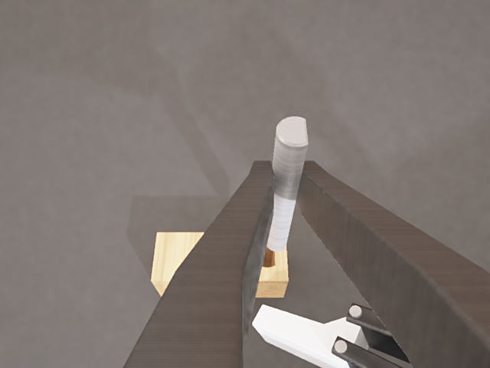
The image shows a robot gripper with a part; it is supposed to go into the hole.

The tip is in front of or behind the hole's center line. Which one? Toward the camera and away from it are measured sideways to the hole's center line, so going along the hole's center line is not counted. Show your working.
Tip at (277, 240), hole at (267, 254)
Gap along the axis ≈ 10.7 mm
Pushed straight in, it lands at (275, 249)
Its miss has a component of 6.9 px away from the viewer
Scale that way ≈ 1.87 px/mm
Offset = 6.9 / 1.87 = 3.7 mm
Answer: behind

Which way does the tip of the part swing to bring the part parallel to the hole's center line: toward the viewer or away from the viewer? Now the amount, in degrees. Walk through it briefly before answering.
If it were straight, the part would be seen about 24° from end-on
It's seen about 24° from end-on
Its top leans 24 - 24 = 0°
Answer: 0 deg

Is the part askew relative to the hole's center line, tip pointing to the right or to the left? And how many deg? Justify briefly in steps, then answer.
Tip at (277, 240)
50 mm back along its center line: (286, 186)
If it were straight, that would be at (286, 187)
The difference has a component of 0.2 px to the left
At about 2.69 px/mm, that's 0.2 / 2.69 = 0.1 mm
Its top leans asin(0.1 / 50) = 0° that way
Answer: 0 deg

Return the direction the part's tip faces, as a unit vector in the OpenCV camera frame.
[0.00, 0.53, 0.85]

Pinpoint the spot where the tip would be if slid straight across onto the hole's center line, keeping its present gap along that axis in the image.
(268, 246)
